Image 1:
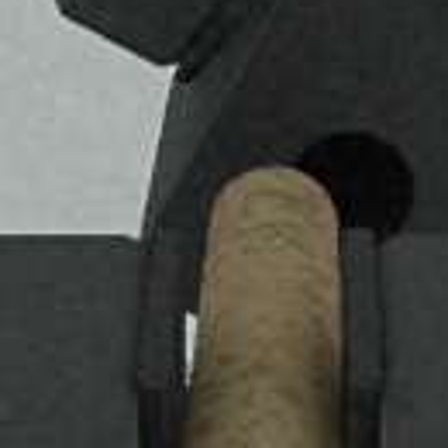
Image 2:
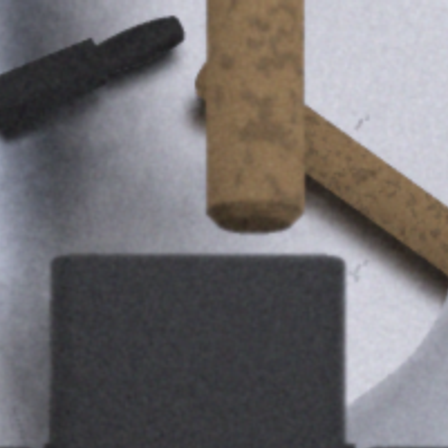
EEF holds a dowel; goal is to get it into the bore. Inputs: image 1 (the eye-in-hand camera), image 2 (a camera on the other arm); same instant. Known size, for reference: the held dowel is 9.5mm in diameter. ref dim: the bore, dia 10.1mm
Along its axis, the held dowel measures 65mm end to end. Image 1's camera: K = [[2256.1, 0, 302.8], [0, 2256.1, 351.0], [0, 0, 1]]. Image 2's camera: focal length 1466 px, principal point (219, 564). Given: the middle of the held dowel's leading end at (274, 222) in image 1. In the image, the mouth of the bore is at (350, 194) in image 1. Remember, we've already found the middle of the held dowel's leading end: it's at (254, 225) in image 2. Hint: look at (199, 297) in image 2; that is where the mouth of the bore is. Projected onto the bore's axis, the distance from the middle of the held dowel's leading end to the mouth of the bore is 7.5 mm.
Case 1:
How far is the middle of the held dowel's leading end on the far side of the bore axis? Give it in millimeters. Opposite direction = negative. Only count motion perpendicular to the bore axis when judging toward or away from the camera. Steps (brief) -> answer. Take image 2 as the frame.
Image 2: tip at (254, 225), bore at (199, 297)
Image 1: tip at (274, 222), bore at (350, 194)
Let g be the gap along the axis, d the offset away from image 2's camera, and s the offset to the right in image 2
s ≈ 5.3 mm
In image 2 it looks 6.8 mm out along the axis: 0.98 g - 0.19 d = 6.8
In image 1 it looks 1.7 mm out along the axis: 0.31 g + 0.8 d - 0.52 s = 1.7
Solving: g = 7.5 mm, d = 2.7 mm
Answer: 2.7
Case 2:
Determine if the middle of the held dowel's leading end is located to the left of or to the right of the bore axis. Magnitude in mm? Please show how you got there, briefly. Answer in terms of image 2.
Tip at (254, 225), bore at (199, 297)
Gap along the axis ≈ 7.5 mm
Pushed straight in, it lands at (254, 302)
Its miss has a component of 55.0 px to the right
Scale that way ≈ 10.45 px/mm
Offset = 55.0 / 10.45 = 5.3 mm
Answer: right, 5.3 mm
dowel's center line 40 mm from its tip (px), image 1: (262, 440)
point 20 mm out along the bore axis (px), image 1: (356, 281)
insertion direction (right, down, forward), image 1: [0.00, -0.37, 0.93]
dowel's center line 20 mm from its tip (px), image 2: (255, 19)
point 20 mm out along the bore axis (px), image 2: (199, 87)
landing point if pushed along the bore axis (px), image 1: (275, 192)
